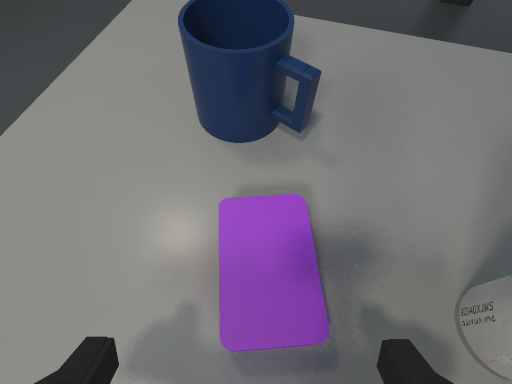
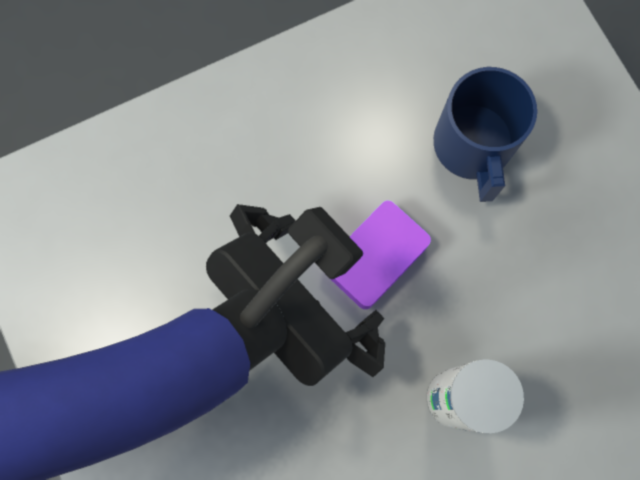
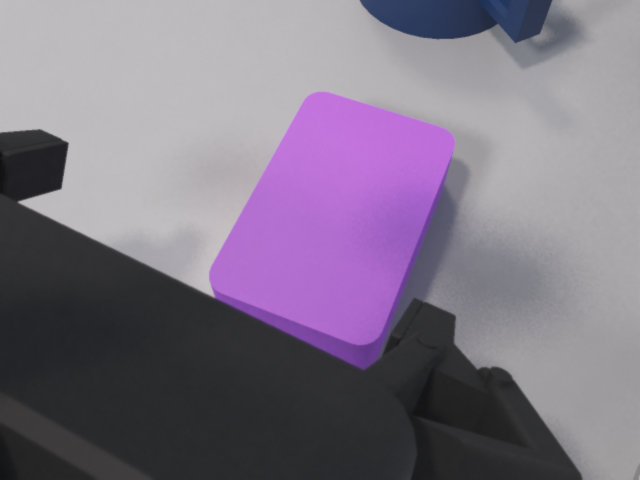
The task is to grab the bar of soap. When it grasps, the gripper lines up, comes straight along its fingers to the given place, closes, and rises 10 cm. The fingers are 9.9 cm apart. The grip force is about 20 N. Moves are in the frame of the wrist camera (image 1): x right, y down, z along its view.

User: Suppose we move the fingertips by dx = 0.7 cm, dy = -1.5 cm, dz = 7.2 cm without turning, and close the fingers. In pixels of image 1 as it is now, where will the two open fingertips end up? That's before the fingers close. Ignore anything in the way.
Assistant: (184, 263) and (341, 265)

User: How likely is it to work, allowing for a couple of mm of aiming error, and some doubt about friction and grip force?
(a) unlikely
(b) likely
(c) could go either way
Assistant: b
